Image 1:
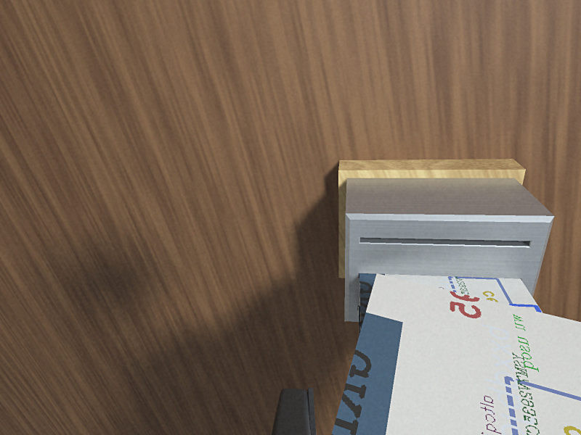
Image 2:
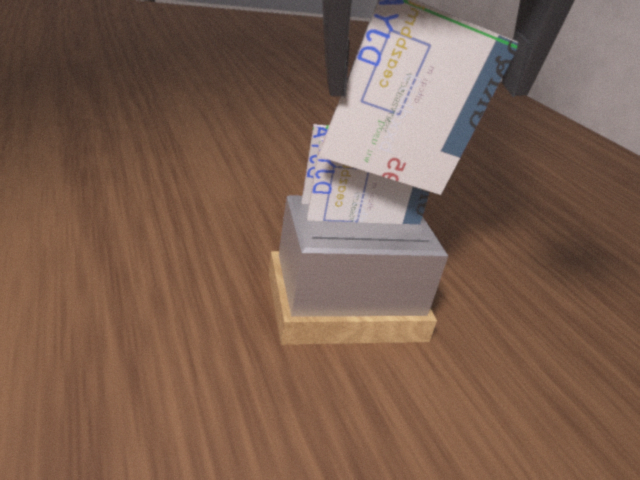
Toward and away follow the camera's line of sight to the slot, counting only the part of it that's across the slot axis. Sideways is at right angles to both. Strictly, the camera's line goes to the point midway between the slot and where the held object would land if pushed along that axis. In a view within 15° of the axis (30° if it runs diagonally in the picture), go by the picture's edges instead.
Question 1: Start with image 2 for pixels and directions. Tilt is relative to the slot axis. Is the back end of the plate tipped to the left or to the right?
right
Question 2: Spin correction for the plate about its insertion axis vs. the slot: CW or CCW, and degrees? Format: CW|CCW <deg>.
CCW 6.2
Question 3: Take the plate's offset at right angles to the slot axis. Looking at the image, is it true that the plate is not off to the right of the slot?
Yes
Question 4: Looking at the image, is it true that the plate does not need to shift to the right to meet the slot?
No
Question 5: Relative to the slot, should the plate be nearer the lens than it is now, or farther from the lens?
Farther
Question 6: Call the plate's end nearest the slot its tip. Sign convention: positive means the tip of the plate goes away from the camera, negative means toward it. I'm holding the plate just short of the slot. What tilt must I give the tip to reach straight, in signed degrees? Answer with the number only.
5.5
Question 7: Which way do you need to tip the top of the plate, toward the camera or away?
toward
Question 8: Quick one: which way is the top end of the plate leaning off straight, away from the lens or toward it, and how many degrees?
Away from the lens, 5.5°
